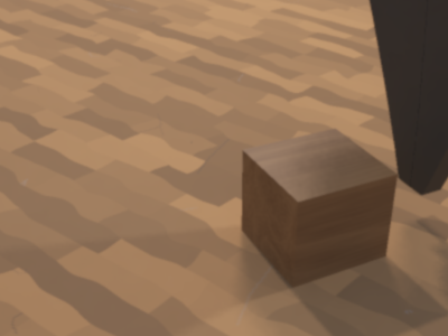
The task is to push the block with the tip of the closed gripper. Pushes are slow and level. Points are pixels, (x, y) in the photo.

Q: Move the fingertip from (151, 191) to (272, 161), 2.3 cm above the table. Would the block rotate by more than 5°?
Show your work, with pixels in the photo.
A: In the photo, it goes mostly right.
The center of mass is at (315, 203). Projected to the push's height, it's at (317, 176).
The push's line passes above the center of mass.
Pushing right, above the center of mass, turns it clockwise.
Answer: Yes.
